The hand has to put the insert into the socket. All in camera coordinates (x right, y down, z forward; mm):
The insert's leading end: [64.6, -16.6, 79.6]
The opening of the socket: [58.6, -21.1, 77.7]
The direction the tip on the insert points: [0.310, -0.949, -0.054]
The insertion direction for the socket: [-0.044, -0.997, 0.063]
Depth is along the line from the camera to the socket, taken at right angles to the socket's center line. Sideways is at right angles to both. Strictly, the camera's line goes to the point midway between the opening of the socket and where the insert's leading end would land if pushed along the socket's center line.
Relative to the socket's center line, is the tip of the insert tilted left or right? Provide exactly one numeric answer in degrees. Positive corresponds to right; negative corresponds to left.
20
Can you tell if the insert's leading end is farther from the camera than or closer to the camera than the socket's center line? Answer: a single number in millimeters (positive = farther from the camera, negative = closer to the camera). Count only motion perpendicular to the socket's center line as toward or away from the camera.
5
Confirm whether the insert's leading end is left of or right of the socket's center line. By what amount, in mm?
3 mm right
